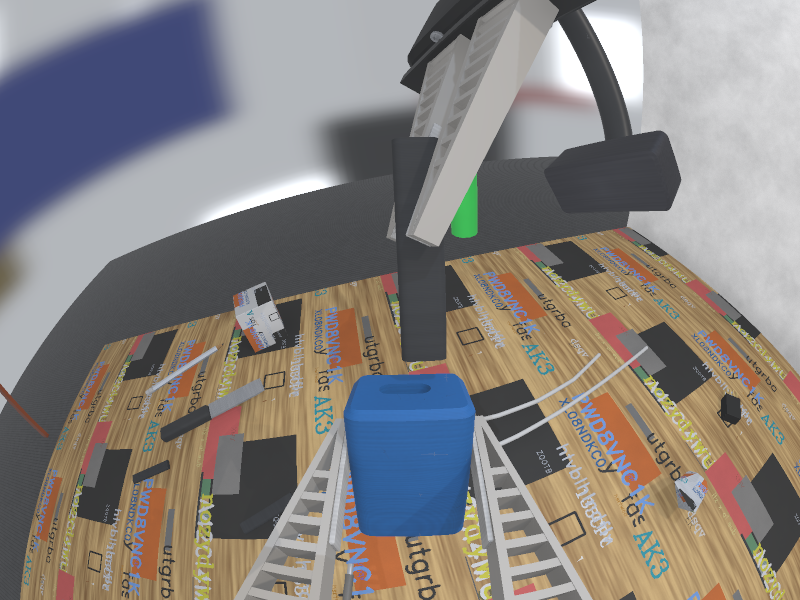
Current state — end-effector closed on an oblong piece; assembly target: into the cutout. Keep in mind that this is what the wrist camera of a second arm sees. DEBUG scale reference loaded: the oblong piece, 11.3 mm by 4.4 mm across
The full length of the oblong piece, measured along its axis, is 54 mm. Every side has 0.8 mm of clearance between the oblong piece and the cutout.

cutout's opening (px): (404, 388)
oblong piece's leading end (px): (424, 358)

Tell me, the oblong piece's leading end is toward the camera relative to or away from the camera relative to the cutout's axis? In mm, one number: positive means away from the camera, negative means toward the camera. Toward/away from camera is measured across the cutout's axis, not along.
3.4

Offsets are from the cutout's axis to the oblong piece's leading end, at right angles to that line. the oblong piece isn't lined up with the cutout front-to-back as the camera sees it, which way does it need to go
forward, toward the camera
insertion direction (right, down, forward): [0.03, 0.99, 0.16]

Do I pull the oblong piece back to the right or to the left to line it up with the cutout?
left
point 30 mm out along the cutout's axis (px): (401, 266)

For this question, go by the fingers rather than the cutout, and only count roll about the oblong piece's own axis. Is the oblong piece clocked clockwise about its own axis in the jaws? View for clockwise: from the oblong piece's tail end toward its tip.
yes

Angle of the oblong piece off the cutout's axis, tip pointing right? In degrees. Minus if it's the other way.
1

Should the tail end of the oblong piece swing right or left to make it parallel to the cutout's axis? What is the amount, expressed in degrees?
right, 1°
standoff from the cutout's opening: 6.8 mm
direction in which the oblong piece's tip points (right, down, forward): [0.05, 0.98, 0.17]
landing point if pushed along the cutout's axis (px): (424, 382)

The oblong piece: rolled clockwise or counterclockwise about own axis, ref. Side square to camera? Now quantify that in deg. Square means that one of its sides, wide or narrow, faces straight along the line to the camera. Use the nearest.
counterclockwise, 3°
